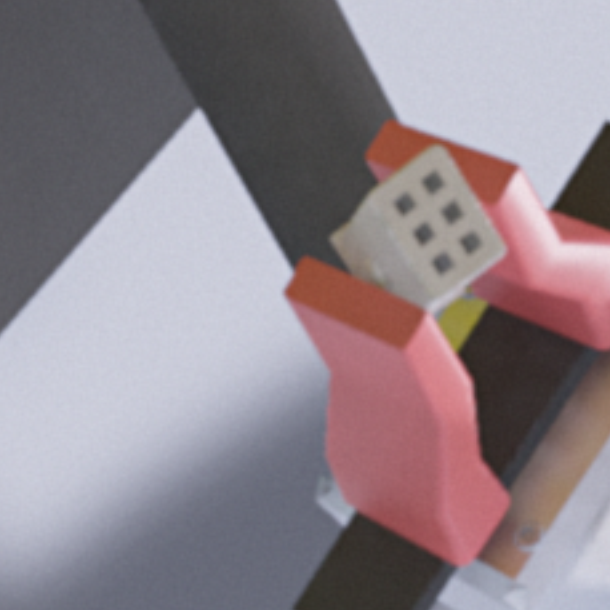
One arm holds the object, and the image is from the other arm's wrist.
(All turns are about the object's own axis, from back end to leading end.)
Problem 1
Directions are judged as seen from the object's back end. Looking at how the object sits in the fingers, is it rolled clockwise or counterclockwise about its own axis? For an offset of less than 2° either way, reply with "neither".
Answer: Counterclockwise
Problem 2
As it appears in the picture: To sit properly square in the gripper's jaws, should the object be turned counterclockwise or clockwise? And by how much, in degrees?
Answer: Counterclockwise, 21.8°
